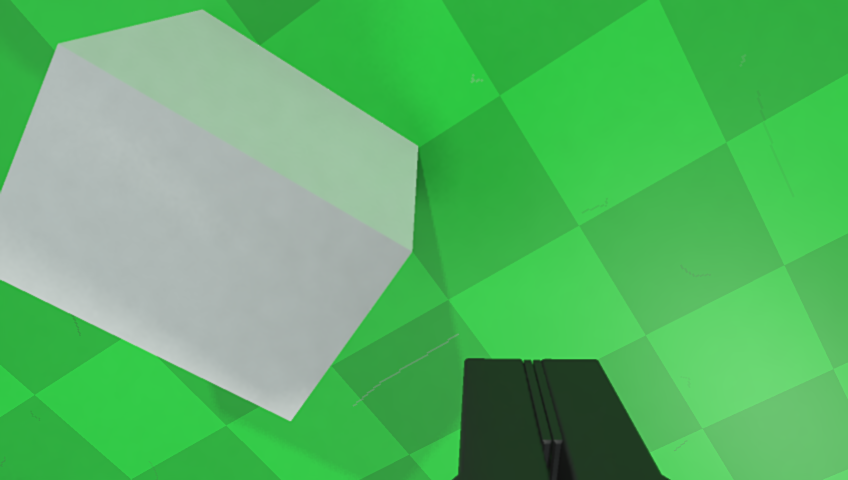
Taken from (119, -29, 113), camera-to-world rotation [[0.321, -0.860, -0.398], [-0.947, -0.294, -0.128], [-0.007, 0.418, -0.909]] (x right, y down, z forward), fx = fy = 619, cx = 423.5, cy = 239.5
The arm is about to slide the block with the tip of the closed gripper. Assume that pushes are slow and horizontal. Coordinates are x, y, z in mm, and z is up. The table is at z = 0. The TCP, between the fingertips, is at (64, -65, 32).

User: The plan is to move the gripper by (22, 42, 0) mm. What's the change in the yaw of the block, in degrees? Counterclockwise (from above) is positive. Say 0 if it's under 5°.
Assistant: 28

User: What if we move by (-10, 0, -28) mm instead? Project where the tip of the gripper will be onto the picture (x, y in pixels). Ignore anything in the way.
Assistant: (491, 336)

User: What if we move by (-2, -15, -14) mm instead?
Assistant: (589, 371)

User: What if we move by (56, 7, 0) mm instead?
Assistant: (651, 25)

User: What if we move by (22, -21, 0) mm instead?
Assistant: (715, 312)
